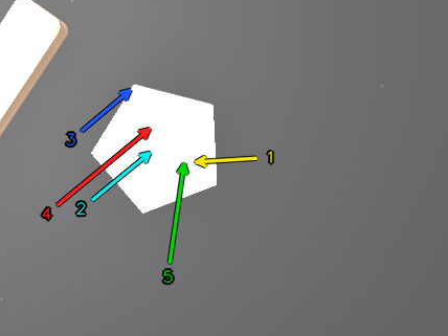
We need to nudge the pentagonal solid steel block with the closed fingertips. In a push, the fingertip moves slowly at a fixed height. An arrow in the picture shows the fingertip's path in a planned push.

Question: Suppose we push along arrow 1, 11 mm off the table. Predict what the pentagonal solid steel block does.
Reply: It slides, and turns clockwise by about 10° (seen from above).
